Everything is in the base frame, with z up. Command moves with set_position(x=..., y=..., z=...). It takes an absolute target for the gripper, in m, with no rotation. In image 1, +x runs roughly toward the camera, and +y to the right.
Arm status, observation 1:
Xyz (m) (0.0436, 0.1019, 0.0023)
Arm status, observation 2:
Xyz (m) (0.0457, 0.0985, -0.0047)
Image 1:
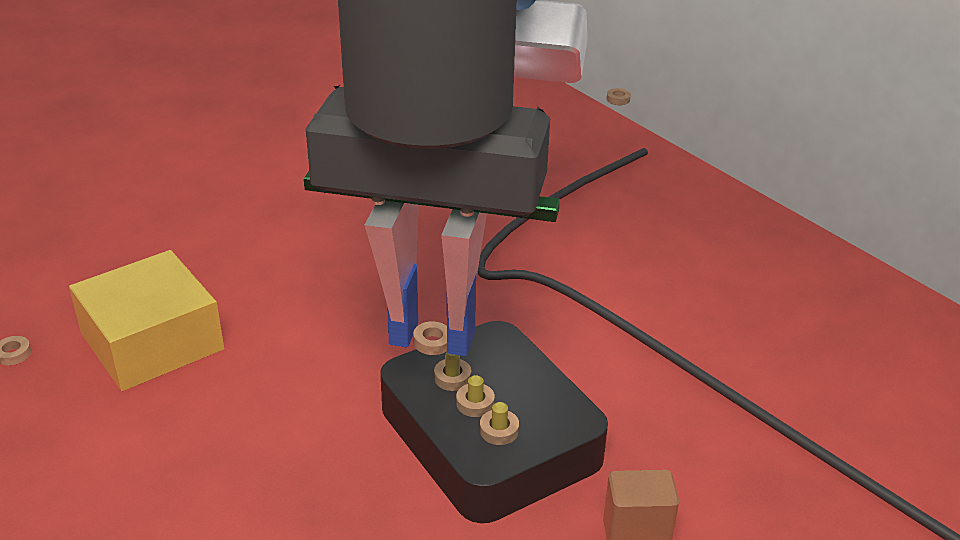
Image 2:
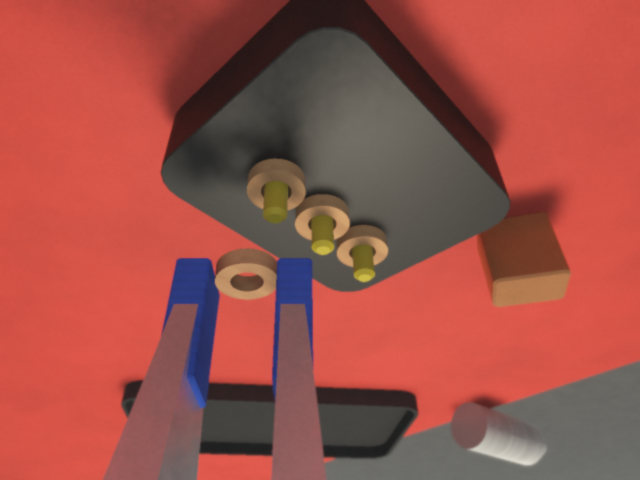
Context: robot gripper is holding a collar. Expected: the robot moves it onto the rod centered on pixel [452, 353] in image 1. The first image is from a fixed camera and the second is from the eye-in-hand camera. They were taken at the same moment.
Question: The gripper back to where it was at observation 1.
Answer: set_position(x=0.0436, y=0.1019, z=0.0023)

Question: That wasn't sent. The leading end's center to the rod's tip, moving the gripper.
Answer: set_position(x=0.0411, y=0.1076, z=-0.0151)

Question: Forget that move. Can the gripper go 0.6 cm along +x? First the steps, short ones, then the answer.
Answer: Now at (0.0457, 0.0985, -0.0047)
Move by (0.0060, 0.0000, 0.0000)
x: 0.0457 + 0.0060 = 0.0517
y: 0.0985 + 0.0000 = 0.0985
z: -0.0047 + 0.0000 = -0.0047
=> set_position(x=0.0517, y=0.0985, z=-0.0047)
